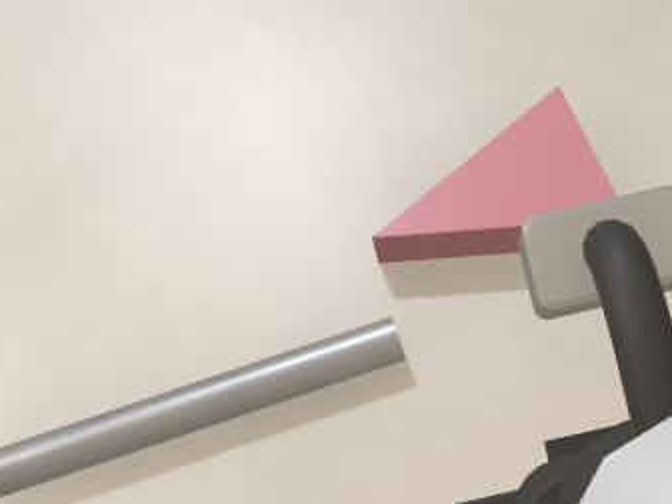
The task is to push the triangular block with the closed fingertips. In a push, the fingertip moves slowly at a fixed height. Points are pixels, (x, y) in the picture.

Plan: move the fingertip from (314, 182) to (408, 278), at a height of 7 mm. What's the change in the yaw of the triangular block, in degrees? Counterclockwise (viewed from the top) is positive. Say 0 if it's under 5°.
29
